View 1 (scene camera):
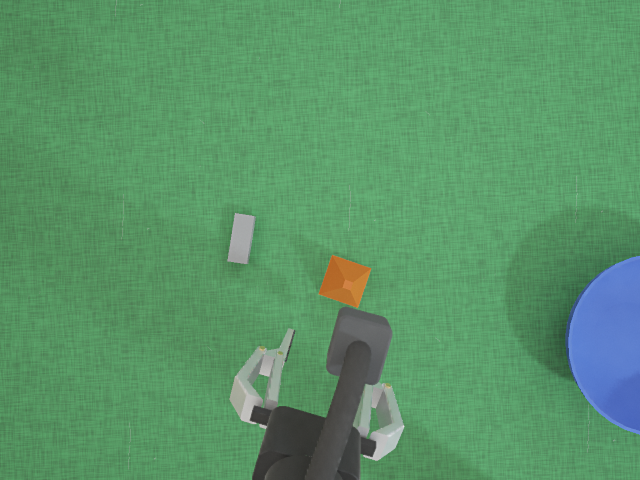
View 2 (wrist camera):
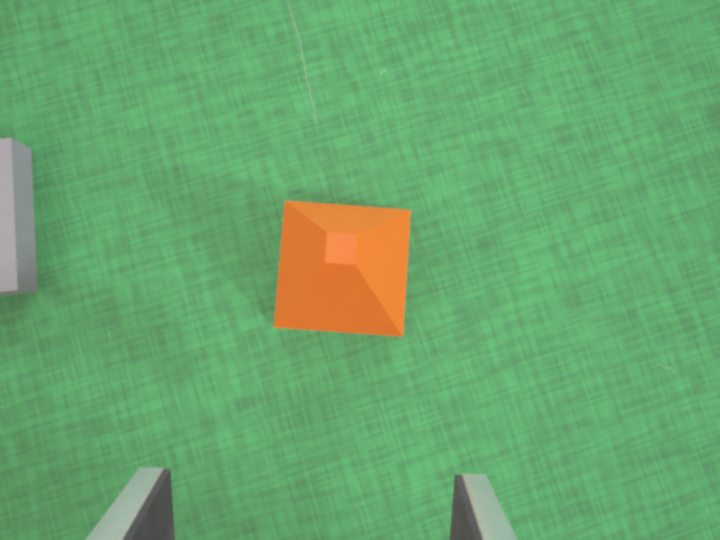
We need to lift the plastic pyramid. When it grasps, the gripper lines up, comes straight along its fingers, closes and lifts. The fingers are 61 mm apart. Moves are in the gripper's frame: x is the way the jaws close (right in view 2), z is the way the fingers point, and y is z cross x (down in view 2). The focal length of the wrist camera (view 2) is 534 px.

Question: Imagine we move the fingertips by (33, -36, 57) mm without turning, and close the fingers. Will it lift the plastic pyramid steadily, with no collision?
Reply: No.

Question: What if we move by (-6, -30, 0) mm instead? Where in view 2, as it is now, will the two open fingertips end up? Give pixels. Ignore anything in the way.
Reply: (136, 380) and (433, 387)

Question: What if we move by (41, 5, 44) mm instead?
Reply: (358, 425) and (558, 429)

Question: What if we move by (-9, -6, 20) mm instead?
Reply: (160, 433) and (401, 438)

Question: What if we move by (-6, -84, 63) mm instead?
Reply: (209, 118) and (414, 124)
